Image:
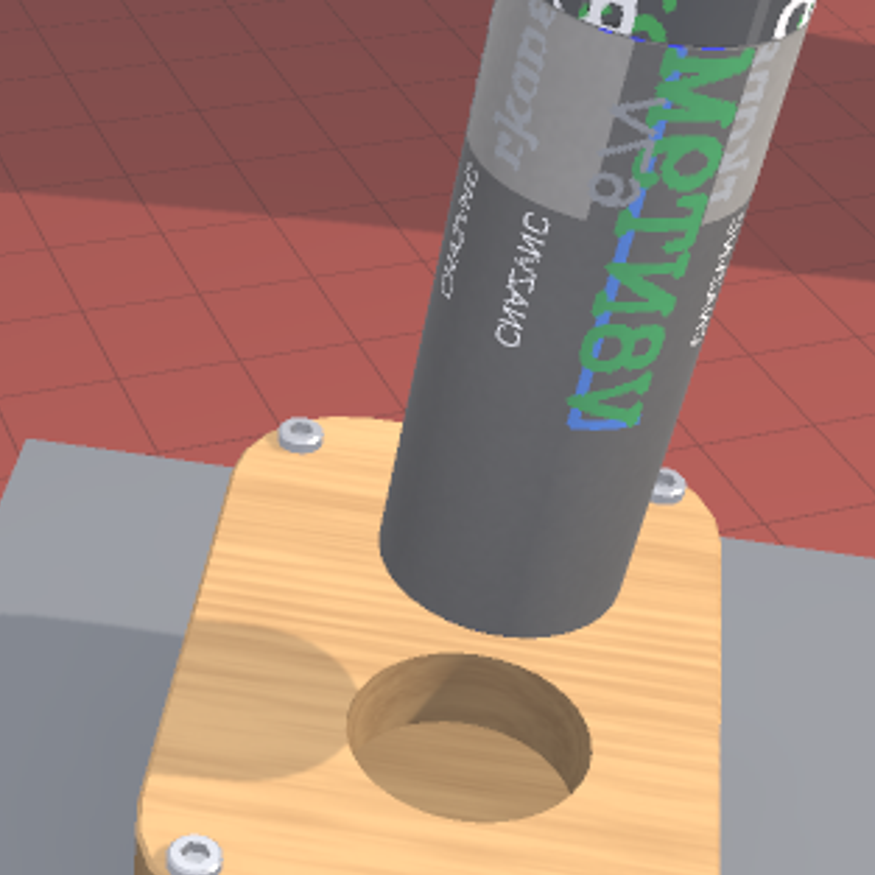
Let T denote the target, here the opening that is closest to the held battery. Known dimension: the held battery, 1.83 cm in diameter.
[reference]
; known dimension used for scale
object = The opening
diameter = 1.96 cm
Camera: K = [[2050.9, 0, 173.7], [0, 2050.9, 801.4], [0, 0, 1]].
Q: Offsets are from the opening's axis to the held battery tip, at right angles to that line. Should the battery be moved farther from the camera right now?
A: No
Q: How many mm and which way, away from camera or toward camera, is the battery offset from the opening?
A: 2 mm away from the camera.
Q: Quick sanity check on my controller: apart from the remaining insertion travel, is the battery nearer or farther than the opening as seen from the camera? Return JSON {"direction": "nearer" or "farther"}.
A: {"direction": "farther"}
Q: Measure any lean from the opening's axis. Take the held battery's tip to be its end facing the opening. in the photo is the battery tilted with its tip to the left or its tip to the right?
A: left
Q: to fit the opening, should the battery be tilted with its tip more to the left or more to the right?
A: right
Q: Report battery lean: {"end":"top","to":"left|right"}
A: {"end":"top","to":"right"}
